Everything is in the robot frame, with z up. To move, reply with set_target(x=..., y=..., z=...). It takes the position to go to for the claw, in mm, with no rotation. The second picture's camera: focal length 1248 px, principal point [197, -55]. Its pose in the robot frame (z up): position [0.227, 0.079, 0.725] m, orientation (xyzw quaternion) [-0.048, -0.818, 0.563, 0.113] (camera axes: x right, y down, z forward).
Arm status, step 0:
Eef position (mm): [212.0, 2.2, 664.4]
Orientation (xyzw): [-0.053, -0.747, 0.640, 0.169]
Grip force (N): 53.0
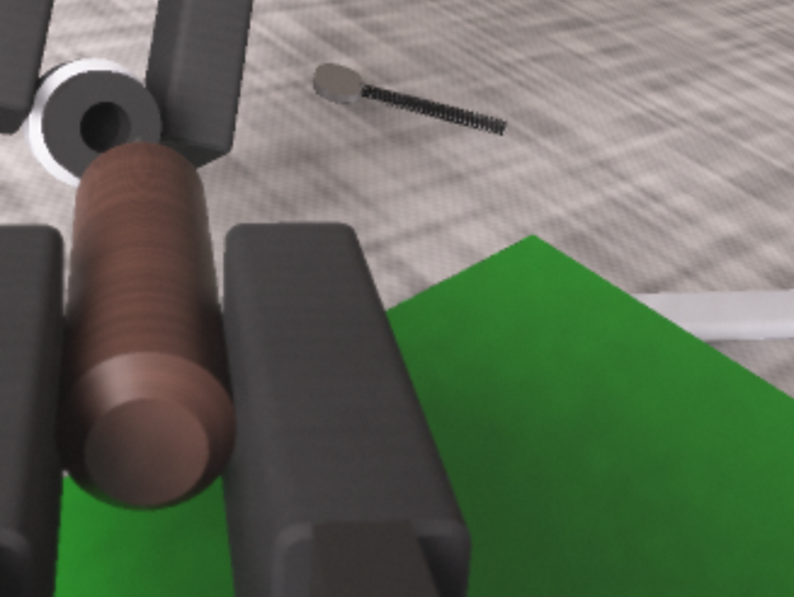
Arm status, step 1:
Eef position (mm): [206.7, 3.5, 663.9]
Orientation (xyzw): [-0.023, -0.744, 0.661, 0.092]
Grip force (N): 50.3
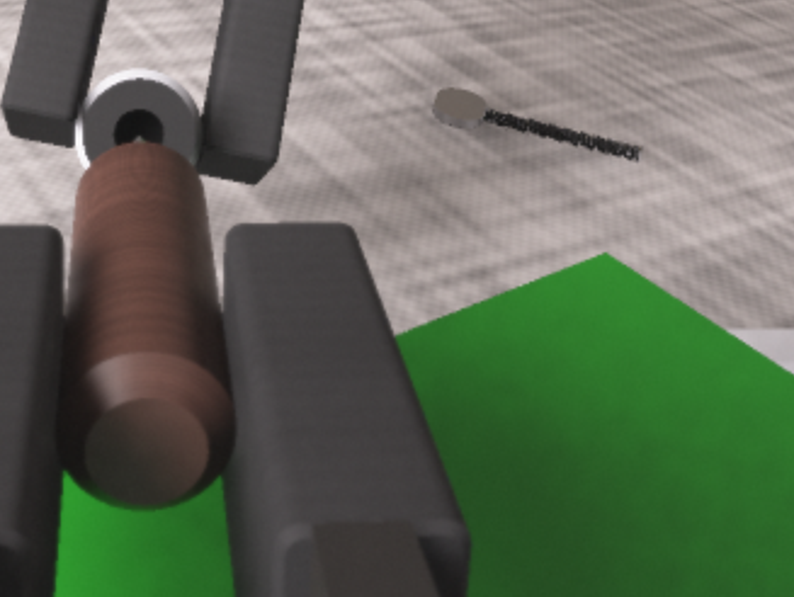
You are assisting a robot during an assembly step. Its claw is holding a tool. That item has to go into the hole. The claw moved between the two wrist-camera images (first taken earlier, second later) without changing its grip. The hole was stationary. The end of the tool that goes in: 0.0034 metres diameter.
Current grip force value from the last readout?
50.3 N
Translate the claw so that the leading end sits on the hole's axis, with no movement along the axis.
set_target(x=206.7, y=3.5, z=663.9)
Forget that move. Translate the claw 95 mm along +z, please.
set_target(x=206.7, y=3.5, z=758.9)
